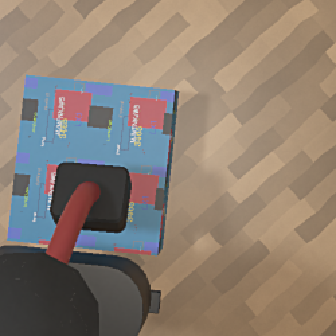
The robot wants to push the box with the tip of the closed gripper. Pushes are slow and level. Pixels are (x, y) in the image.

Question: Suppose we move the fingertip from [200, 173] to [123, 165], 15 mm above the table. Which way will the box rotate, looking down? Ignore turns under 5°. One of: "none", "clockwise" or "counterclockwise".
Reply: none
